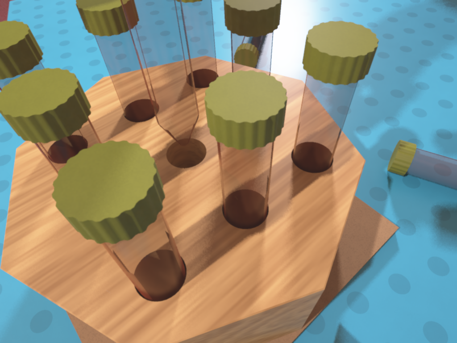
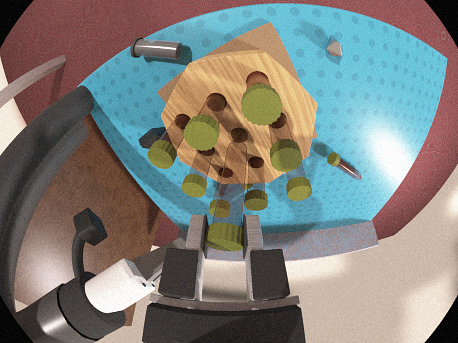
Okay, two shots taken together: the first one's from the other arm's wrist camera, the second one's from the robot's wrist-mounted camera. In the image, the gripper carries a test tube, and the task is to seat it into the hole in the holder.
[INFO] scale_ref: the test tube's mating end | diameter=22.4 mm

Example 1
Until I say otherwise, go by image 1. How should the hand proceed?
It's lined up and straight, so guide it straight in.
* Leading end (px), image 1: [183, 142]
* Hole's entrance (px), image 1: [186, 152]
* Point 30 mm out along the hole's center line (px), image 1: [178, 114]
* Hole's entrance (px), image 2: [238, 135]
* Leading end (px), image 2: [238, 139]
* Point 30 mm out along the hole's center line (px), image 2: [237, 150]
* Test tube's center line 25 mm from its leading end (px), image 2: [237, 151]
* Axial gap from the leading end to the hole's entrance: 0.0084 m
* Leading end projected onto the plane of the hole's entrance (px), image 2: [239, 135]
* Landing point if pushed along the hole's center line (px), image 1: [186, 152]
